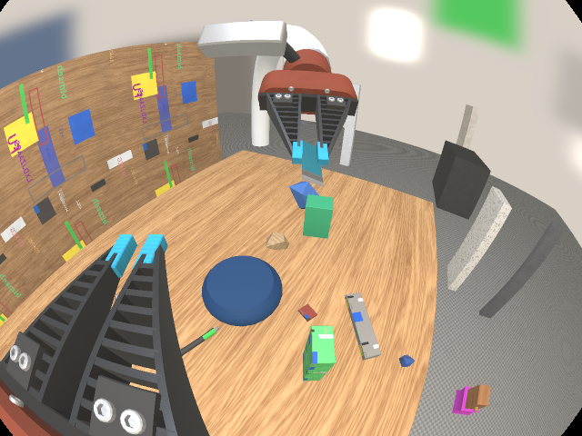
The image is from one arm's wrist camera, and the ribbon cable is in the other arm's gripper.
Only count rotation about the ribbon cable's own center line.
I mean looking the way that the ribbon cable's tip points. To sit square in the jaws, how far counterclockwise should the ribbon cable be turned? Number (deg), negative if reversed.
-23
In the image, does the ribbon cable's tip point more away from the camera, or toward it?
toward
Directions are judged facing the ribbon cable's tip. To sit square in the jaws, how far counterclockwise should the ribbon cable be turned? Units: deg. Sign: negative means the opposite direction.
23
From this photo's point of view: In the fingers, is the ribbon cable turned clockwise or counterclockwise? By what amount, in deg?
clockwise, 23°
